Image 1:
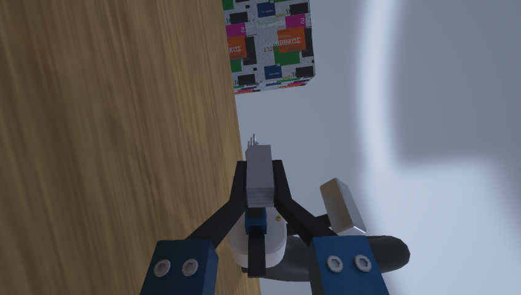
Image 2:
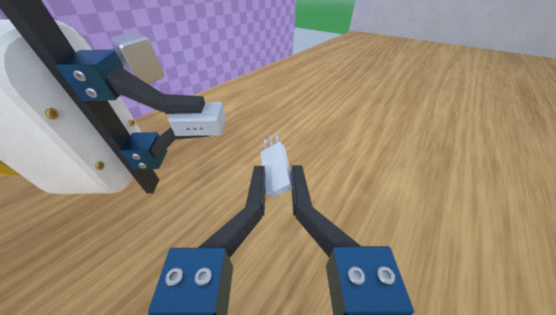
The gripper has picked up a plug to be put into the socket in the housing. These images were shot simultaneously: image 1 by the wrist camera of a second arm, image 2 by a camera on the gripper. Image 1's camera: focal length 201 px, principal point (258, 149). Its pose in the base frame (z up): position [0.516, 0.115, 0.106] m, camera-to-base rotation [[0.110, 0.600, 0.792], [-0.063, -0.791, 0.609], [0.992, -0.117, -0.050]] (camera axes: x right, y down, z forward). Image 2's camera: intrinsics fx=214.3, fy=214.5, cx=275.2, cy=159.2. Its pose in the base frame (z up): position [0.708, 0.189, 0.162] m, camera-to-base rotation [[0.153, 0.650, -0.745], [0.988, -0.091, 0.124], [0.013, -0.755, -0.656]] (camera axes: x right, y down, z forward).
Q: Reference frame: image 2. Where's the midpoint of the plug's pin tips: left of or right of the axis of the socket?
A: right
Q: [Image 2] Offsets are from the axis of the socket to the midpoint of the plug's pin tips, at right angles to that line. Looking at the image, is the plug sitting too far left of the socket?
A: No
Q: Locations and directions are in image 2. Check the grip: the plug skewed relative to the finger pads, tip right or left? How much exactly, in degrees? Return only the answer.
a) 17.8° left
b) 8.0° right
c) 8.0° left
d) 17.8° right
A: c
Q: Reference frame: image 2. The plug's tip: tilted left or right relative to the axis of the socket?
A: left
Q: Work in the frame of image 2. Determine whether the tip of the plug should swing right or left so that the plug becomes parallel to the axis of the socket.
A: right
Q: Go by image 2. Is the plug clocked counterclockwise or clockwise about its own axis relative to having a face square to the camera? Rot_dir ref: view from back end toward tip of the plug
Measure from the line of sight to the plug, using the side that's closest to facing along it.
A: counterclockwise
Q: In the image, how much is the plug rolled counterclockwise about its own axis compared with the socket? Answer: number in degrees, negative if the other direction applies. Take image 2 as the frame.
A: 29.5
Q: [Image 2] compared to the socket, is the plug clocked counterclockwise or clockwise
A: counterclockwise
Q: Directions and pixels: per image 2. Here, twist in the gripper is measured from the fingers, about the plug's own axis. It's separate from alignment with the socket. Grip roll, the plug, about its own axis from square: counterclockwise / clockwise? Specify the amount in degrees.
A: 29.5° counterclockwise
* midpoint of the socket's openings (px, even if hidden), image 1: (258, 186)
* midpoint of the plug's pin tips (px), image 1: (251, 138)
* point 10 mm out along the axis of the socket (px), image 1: (259, 197)
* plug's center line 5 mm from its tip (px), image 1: (251, 143)
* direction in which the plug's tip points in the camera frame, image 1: [-0.01, -0.62, -0.79]
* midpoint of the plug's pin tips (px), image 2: (270, 136)
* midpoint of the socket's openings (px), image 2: (194, 129)
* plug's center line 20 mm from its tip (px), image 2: (275, 164)
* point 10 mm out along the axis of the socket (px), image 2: (189, 142)
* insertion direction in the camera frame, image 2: [0.00, -0.73, 0.69]
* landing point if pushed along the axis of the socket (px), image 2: (270, 134)
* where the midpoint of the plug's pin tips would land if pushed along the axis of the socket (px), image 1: (251, 135)
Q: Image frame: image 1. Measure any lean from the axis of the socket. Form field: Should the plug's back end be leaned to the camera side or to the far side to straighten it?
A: The back end should be leaned 8.0° to the camera side.
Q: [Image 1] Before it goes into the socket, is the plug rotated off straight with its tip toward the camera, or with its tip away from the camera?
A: It's rotated with its tip toward the camera.
